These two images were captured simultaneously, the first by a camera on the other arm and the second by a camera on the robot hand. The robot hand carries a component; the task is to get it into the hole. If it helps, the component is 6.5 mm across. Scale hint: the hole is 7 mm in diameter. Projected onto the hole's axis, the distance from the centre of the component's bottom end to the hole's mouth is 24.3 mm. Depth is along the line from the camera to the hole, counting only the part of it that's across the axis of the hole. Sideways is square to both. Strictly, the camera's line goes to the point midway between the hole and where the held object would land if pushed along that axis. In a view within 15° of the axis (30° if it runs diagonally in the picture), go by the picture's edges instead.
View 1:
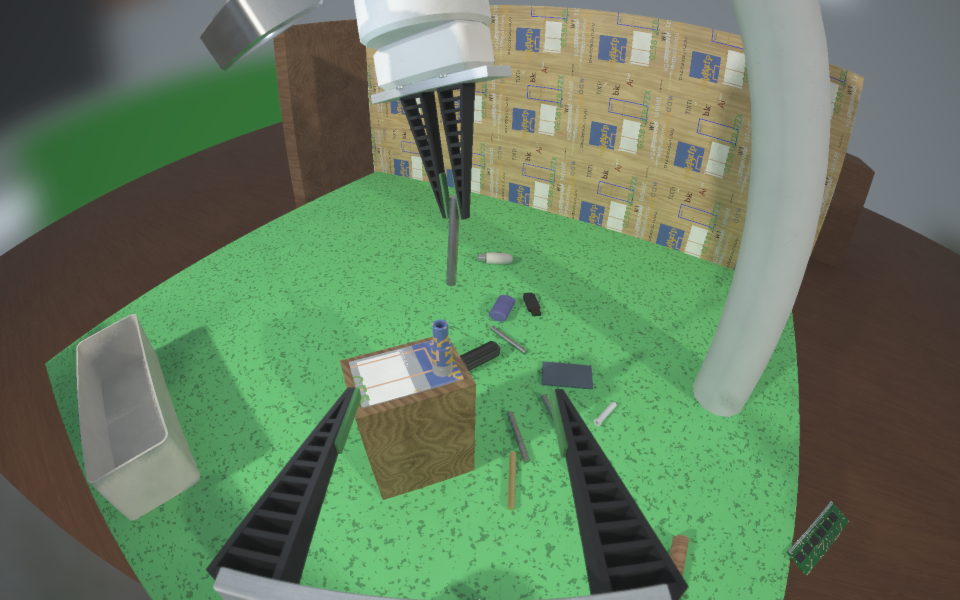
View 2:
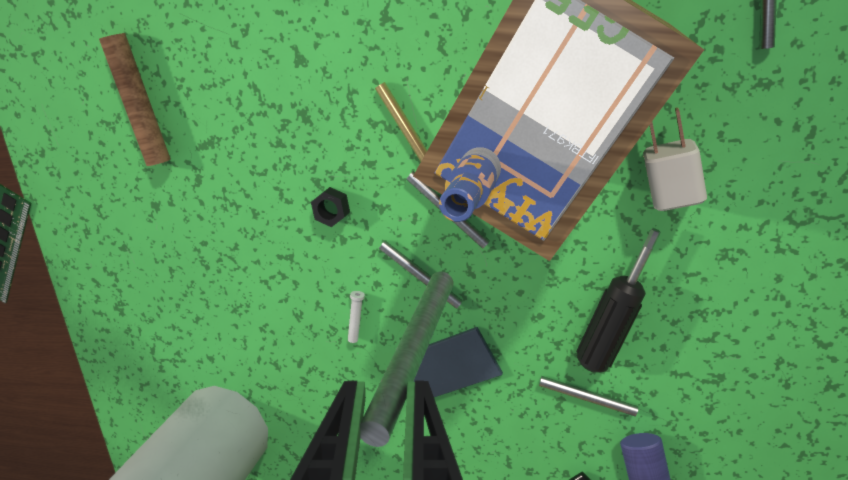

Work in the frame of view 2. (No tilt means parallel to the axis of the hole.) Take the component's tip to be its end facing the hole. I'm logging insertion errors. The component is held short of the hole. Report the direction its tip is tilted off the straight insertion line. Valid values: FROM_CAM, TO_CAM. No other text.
TO_CAM

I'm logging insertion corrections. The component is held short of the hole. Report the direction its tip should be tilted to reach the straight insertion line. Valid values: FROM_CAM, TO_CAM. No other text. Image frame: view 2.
FROM_CAM

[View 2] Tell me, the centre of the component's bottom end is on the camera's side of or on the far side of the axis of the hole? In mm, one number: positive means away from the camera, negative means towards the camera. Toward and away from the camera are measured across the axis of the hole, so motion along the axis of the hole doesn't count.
11.6

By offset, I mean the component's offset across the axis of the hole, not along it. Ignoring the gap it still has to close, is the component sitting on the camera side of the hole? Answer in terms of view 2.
No
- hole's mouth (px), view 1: [440, 324]
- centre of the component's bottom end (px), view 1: [451, 283]
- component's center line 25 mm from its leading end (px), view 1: [452, 248]
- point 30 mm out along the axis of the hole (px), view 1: [438, 286]
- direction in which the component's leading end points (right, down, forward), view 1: [-0.07, 0.84, 0.54]
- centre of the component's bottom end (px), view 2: [441, 281]
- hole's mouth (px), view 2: [456, 205]
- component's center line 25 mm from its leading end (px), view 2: [418, 334]
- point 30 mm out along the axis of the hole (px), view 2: [432, 242]
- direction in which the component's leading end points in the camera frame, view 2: [0.24, -0.45, 0.86]
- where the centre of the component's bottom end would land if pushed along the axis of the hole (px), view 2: [459, 248]
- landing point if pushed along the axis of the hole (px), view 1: [451, 313]

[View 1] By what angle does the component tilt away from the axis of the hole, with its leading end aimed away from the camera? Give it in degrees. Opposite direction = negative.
-4

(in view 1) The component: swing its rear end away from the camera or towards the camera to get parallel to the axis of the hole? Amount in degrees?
4° towards
